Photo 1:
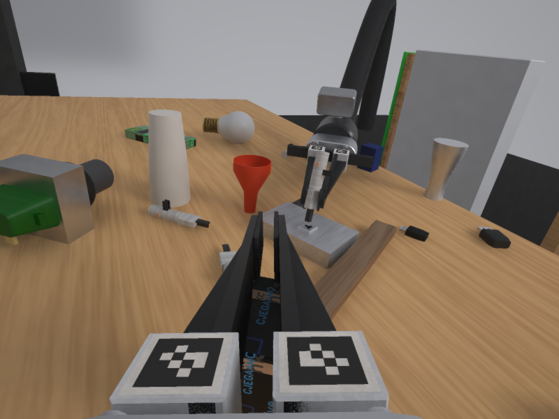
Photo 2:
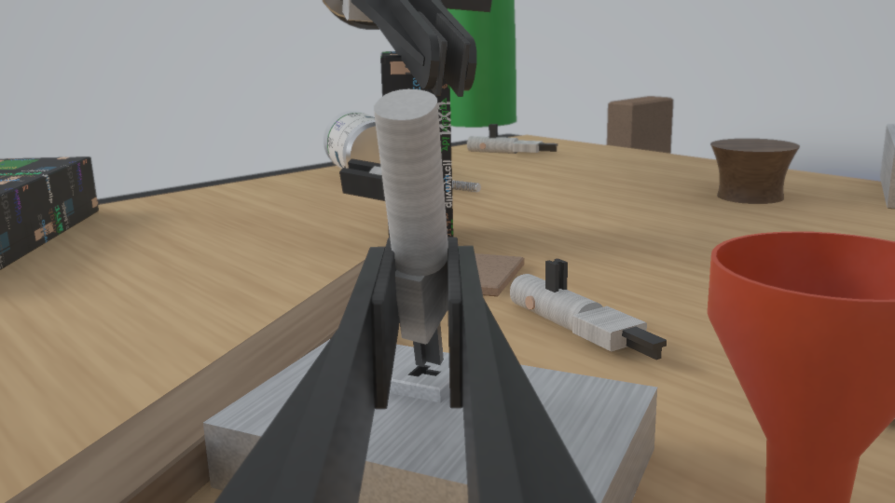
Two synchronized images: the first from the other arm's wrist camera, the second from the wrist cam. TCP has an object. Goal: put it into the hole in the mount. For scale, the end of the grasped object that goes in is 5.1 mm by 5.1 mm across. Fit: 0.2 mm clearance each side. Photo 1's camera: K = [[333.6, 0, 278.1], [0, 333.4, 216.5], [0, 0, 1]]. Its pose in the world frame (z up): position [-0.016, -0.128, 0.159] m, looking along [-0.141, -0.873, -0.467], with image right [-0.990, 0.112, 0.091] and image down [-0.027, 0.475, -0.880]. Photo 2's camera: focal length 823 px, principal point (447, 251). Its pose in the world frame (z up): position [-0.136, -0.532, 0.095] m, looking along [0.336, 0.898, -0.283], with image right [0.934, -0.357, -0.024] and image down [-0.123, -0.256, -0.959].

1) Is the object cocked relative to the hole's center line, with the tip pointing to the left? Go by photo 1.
Yes
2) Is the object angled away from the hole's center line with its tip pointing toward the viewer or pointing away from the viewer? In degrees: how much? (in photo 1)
Toward, 21°
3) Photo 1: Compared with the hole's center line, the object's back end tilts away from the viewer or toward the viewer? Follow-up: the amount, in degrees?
Away, 21°
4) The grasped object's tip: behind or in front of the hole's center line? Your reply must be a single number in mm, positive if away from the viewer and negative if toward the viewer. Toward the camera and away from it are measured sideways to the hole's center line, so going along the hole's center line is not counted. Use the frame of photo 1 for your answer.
2.2
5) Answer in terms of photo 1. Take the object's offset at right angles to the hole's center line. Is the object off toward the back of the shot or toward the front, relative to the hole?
Toward the back
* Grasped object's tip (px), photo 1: (307, 221)
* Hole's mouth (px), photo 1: (307, 226)
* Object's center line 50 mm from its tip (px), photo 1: (320, 165)
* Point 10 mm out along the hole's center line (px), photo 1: (309, 216)
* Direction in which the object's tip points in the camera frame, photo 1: [-0.21, 0.97, 0.13]
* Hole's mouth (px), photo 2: (426, 371)
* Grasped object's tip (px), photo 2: (431, 360)
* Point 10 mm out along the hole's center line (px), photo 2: (424, 329)
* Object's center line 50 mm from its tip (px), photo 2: (411, 161)
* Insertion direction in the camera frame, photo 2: [0.02, 0.96, 0.28]
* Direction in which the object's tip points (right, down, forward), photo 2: [0.06, 0.79, 0.61]
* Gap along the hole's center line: 3.6 mm
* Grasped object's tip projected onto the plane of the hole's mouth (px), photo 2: (431, 375)
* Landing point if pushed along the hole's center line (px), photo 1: (306, 225)
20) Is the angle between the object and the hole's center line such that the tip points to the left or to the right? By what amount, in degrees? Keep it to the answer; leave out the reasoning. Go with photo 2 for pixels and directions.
Right, 3°
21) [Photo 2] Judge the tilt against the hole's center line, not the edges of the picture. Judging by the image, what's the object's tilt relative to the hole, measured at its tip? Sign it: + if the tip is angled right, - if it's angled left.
3°
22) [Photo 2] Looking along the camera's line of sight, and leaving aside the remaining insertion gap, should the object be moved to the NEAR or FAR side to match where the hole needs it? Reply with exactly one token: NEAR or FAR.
FAR
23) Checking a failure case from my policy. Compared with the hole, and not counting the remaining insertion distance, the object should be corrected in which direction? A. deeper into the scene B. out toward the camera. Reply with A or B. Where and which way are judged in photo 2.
A
